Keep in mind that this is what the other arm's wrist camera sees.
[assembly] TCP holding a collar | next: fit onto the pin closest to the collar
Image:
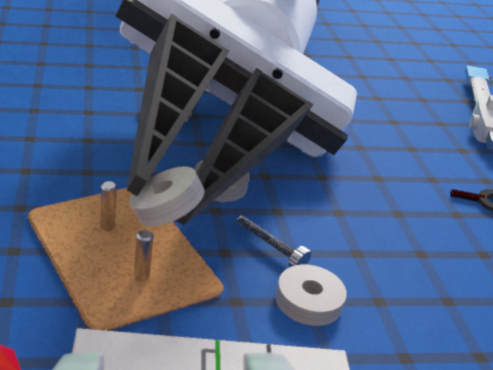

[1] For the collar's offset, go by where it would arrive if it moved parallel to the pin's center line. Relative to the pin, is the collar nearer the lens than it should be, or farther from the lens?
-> Farther
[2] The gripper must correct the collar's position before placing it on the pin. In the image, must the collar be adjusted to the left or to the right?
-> To the left
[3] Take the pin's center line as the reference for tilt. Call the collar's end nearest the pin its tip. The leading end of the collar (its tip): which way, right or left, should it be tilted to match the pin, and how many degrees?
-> Left, 30°
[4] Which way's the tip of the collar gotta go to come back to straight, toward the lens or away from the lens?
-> Away
